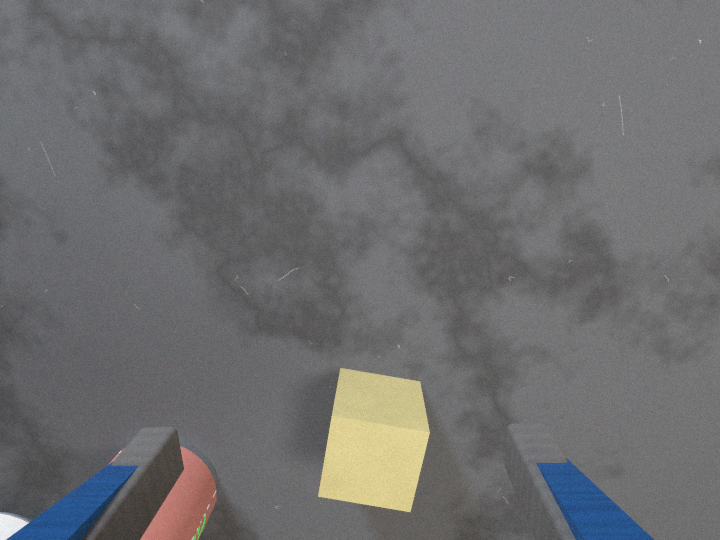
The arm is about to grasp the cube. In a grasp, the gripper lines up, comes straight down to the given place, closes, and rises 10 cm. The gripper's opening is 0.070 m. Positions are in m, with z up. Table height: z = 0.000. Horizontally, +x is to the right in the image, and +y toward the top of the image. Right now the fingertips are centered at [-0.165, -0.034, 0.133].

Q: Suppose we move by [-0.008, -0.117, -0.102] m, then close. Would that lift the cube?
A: No.

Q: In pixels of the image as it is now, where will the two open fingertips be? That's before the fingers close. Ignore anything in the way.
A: [278, 510] and [412, 510]

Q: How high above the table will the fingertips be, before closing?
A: 0.031 m
